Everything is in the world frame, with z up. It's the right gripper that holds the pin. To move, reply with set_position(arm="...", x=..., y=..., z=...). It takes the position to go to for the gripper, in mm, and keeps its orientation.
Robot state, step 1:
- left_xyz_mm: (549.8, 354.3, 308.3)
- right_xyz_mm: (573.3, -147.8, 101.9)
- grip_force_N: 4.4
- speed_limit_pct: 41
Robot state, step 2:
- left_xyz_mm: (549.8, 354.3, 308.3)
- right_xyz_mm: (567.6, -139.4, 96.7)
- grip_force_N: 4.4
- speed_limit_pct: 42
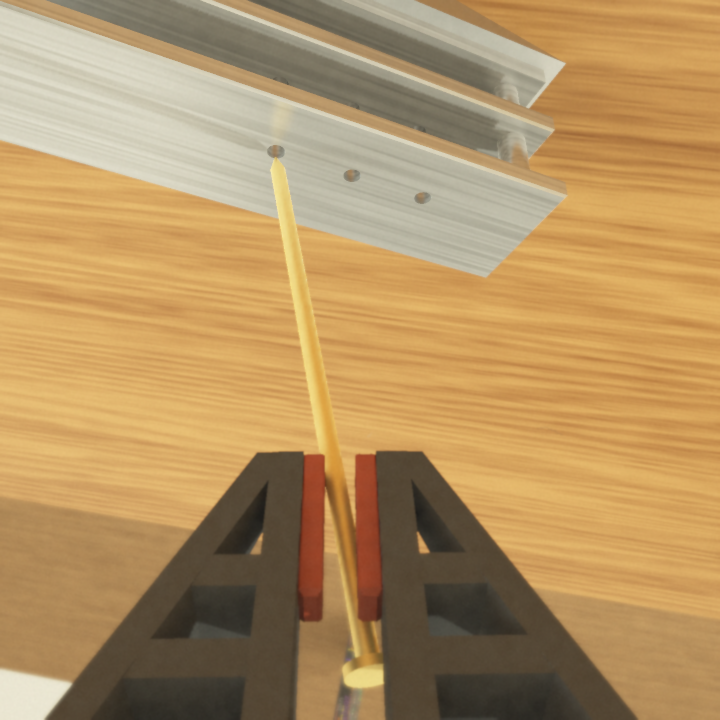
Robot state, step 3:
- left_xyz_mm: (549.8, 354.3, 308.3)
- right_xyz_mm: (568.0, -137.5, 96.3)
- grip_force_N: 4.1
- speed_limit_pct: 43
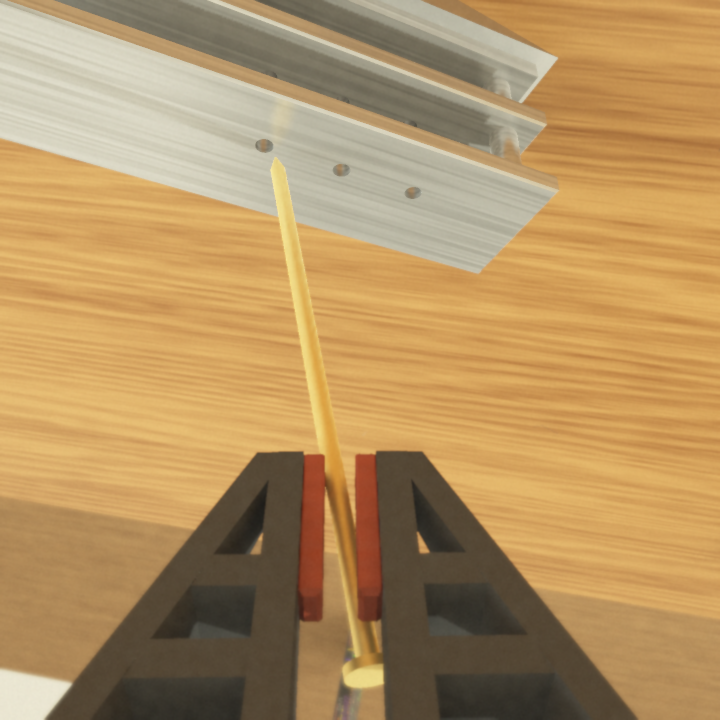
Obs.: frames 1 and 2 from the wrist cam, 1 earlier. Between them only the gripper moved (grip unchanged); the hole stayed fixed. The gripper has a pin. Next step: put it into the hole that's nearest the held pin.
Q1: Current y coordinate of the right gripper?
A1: -137.5
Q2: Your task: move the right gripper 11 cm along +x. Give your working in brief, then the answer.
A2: Now at (568.0, -137.5, 96.3)
Move by (110.0, 0.0, 0.0)
x: 568.0 + 110.0 = 678.0
y: -137.5 + 0.0 = -137.5
z: 96.3 + 0.0 = 96.3
So: set_position(arm="right", x=678.0, y=-137.5, z=96.3)
